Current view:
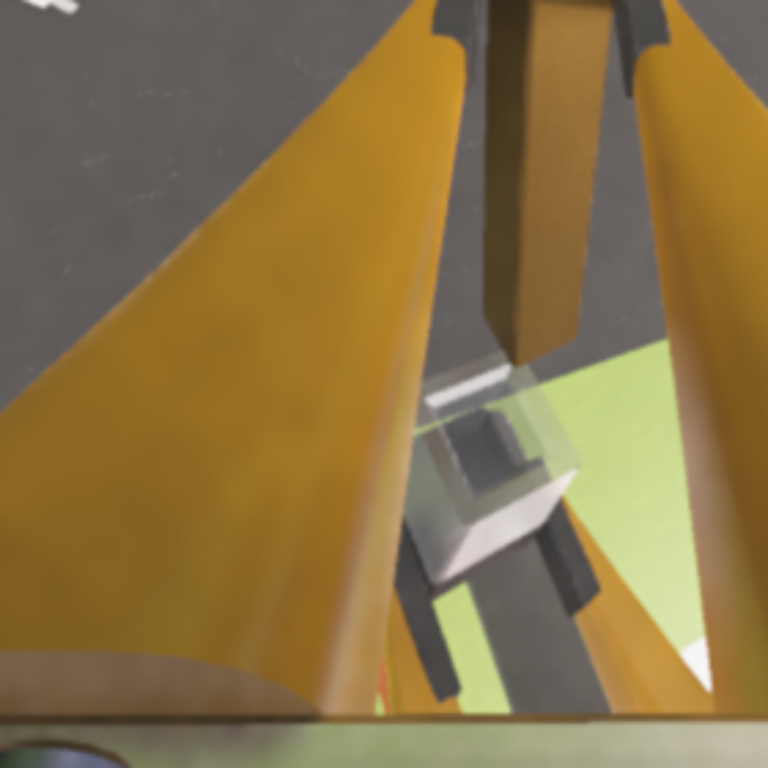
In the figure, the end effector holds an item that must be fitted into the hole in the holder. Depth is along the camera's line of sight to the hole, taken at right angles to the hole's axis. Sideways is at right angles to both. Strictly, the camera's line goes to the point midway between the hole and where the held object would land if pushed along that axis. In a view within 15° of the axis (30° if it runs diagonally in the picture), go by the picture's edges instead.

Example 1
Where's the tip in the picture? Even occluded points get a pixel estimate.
(529, 324)

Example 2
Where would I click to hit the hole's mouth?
(493, 426)

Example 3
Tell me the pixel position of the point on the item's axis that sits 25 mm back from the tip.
(534, 237)

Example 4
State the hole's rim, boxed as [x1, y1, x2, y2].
[436, 373, 550, 488]

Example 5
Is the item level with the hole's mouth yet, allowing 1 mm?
no

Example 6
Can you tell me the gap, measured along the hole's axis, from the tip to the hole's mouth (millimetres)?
12 mm

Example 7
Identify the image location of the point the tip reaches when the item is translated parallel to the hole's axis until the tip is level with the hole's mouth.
(511, 359)

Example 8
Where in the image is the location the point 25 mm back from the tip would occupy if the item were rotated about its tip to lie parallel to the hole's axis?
(571, 242)

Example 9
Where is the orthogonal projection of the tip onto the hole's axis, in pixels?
(512, 390)

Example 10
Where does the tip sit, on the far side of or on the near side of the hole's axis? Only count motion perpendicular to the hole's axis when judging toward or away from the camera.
far side

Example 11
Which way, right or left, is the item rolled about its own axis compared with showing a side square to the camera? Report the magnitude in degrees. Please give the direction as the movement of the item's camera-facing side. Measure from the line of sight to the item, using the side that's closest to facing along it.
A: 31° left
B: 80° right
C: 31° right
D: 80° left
C

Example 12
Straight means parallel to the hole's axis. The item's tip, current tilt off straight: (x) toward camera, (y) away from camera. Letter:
y

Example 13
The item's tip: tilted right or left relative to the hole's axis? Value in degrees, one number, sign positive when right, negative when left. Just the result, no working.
15

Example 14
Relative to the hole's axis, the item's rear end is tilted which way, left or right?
left

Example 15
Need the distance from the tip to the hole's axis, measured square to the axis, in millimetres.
15 mm
